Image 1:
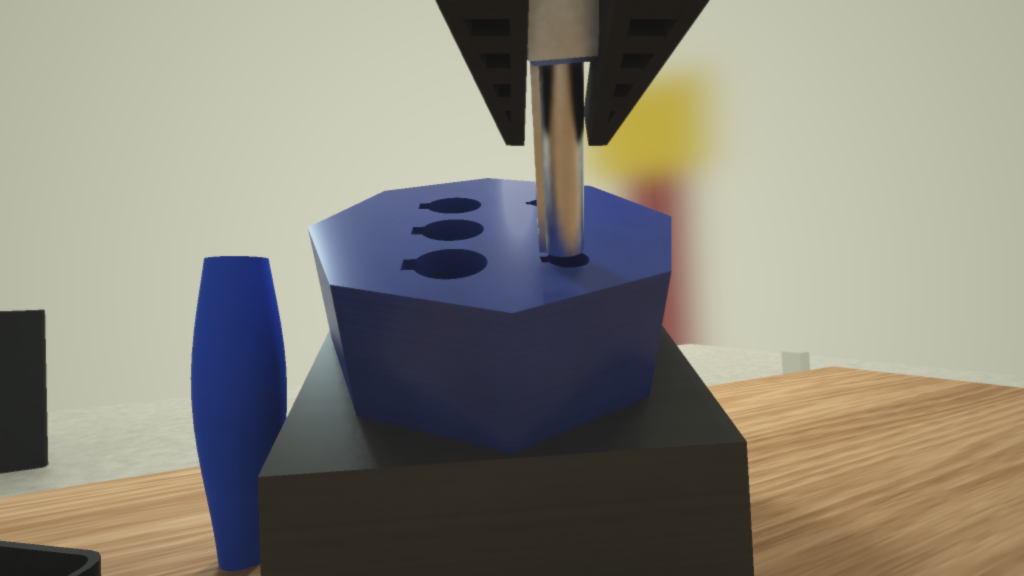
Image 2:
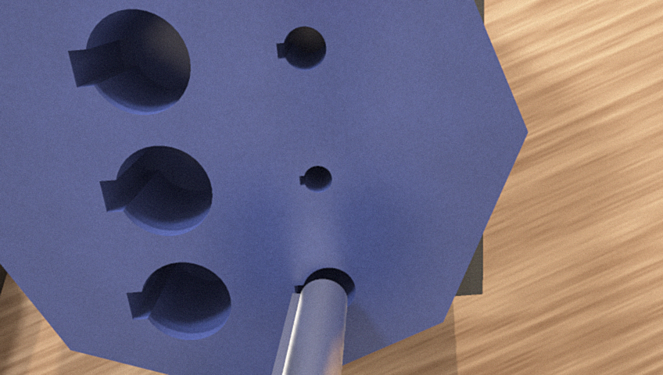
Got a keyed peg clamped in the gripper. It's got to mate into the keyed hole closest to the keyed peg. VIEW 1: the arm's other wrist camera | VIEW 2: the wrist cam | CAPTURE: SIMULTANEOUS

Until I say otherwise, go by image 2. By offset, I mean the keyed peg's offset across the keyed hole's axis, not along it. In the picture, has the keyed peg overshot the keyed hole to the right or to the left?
It has overshot to the left.
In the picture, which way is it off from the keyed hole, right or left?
left
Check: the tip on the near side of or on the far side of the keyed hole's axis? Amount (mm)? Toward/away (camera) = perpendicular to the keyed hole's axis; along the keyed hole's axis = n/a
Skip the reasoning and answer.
0 mm
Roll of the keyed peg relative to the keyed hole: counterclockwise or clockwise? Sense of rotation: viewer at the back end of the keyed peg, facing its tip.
clockwise
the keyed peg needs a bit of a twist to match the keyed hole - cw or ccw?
ccw
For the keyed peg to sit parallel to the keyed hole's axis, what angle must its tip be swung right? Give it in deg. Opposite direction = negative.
-4
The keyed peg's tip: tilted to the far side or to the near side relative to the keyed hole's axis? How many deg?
1 degree to the near side
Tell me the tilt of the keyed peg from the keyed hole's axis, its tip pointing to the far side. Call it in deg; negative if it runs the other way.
-1
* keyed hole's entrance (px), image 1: (568, 258)
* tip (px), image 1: (564, 249)
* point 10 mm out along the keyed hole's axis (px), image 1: (570, 221)
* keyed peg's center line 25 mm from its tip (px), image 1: (562, 149)
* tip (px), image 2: (323, 300)
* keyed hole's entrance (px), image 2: (329, 291)
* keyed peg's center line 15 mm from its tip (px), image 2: (316, 344)
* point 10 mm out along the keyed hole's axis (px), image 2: (329, 317)
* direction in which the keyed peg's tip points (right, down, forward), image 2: [0.07, -0.36, 0.93]
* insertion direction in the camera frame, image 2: [0.00, -0.35, 0.94]
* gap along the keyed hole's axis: 3 mm
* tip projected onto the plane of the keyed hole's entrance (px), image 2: (323, 292)
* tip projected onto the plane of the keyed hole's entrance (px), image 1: (563, 259)
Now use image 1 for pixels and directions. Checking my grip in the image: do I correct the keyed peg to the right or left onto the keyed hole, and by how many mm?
Right, 1 mm
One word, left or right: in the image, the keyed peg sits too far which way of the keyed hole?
left
